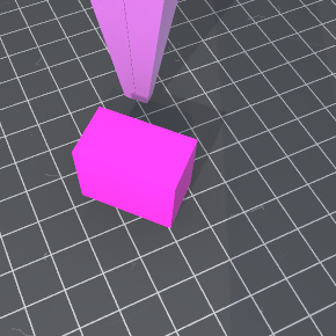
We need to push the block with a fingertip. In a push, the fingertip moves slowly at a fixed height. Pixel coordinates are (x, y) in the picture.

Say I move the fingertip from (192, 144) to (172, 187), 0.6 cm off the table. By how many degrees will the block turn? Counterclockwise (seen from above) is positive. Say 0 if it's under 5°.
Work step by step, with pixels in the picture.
In the picture, it goes mostly down.
The center of mass is at (136, 169). Projected to the push's height, it's at (136, 183).
The push's line passes right of the center of mass.
Pushing down, right of the center of mass, turns it clockwise.
Answer: -24
